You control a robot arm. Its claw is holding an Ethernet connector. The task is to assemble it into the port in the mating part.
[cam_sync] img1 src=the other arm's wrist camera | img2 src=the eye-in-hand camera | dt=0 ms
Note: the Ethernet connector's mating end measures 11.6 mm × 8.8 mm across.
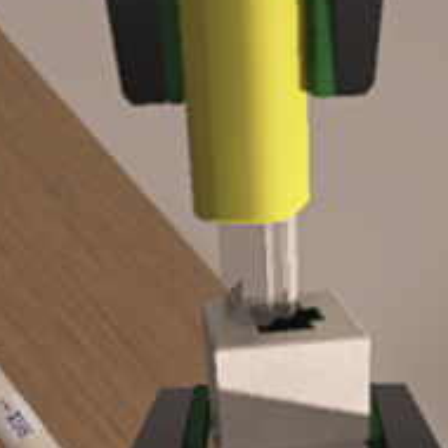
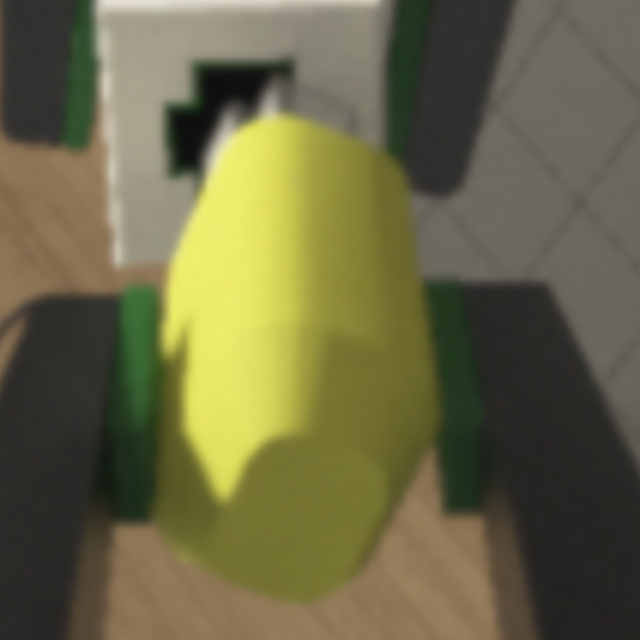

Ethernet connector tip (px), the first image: (257, 312)
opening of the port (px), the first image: (280, 317)
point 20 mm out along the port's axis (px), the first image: (275, 177)
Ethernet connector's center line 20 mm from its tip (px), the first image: (251, 173)
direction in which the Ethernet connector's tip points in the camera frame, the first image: [0.03, 0.91, 0.41]
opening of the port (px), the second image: (244, 138)
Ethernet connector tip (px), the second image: (286, 152)
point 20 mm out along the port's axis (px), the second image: (243, 253)
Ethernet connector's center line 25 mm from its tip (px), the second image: (290, 302)
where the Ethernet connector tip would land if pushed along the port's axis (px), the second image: (286, 149)
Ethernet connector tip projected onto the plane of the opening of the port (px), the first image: (257, 316)
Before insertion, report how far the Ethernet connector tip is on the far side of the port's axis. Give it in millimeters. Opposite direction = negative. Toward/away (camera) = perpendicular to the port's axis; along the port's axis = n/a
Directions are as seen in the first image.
0.6
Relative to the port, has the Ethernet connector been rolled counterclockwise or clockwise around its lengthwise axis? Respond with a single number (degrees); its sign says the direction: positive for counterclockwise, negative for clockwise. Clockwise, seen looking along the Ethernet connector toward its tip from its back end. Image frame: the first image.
-24
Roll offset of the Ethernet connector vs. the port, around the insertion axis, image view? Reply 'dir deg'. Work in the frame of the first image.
cw 24
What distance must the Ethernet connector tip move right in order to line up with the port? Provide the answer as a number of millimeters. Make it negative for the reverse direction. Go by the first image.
3.3
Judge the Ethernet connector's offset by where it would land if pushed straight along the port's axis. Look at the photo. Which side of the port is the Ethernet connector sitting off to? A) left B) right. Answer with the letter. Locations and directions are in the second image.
B
